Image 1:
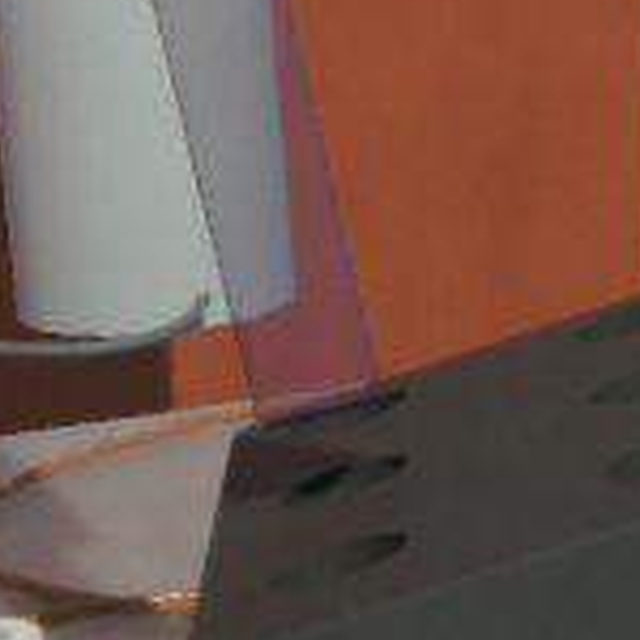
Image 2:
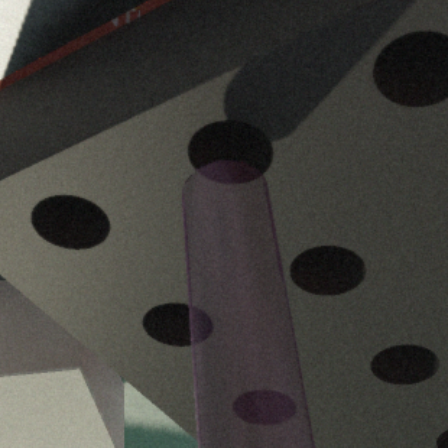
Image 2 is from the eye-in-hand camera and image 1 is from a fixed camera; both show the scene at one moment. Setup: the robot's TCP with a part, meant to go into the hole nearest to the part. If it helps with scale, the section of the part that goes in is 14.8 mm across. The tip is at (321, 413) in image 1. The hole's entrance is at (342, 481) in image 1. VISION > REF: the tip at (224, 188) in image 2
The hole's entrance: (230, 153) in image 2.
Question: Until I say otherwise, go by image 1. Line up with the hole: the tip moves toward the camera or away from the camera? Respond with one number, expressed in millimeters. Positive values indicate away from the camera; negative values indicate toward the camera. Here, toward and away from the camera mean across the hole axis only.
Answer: 0.9
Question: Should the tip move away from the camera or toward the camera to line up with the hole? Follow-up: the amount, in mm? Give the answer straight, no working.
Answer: away, 0.9 mm
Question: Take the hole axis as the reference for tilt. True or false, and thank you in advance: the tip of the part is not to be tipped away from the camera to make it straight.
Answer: False
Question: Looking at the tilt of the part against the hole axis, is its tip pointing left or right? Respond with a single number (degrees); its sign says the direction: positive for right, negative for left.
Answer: -5
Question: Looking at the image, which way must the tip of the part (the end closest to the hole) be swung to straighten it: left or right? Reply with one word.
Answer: right
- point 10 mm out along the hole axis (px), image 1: (314, 398)
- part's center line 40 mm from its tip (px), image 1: (235, 63)
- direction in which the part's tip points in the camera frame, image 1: [0.24, 0.96, 0.15]
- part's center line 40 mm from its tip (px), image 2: (250, 399)
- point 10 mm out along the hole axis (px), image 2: (227, 192)
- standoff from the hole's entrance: 8.3 mm
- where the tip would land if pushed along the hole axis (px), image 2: (227, 156)
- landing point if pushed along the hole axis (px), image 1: (345, 482)
